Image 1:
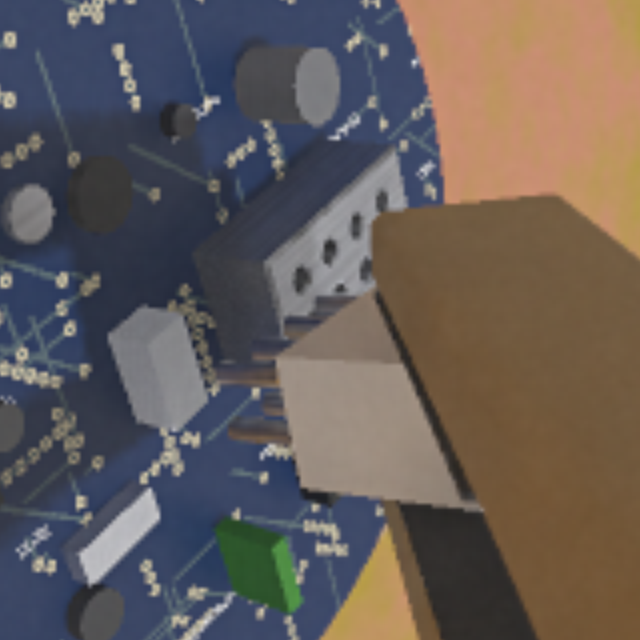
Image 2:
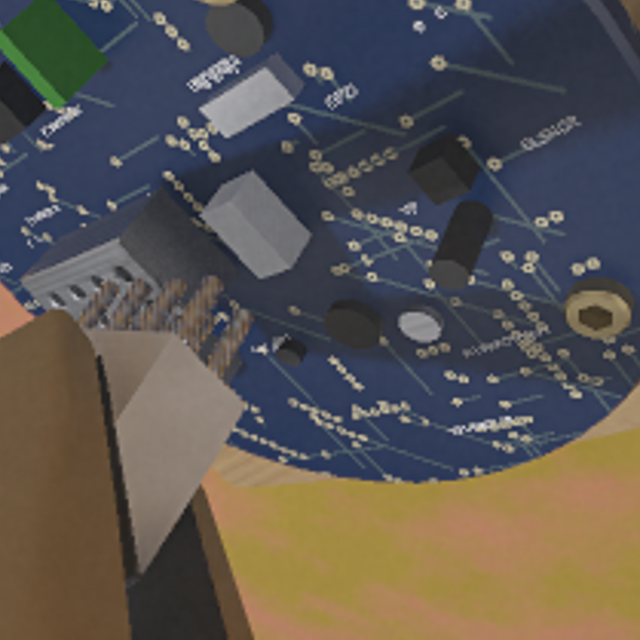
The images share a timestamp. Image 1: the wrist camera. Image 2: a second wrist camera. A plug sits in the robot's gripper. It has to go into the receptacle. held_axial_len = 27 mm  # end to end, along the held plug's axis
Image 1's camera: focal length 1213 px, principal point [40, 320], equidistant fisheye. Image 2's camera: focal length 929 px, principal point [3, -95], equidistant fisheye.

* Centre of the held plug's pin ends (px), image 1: [279, 364]
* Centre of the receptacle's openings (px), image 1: [350, 260]
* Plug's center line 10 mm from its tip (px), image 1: [377, 369]
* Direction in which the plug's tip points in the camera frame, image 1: [-0.68, -0.02, 0.73]
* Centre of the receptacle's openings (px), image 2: [102, 304]
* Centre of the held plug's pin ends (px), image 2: [175, 300]
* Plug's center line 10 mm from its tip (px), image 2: [122, 381]
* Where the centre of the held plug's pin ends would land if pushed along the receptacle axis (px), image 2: [193, 275]
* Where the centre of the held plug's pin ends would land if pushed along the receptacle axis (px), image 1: [246, 357]
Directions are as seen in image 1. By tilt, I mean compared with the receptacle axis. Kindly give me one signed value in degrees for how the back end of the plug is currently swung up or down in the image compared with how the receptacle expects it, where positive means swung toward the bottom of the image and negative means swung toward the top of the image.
-8°
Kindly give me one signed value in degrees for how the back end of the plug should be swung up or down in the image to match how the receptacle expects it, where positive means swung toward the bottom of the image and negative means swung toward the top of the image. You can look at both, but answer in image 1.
+8°
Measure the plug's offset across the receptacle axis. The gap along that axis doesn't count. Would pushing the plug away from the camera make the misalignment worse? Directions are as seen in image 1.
No
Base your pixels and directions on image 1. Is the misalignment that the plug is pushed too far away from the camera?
No
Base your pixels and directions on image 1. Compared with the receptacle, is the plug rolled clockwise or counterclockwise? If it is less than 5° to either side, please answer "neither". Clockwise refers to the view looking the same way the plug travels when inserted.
Clockwise
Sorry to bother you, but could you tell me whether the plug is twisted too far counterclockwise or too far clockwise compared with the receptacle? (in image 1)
Clockwise
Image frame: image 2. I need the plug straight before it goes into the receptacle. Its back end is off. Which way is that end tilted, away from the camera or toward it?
Away from the camera.
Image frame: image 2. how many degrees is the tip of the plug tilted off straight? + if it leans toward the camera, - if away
+6°
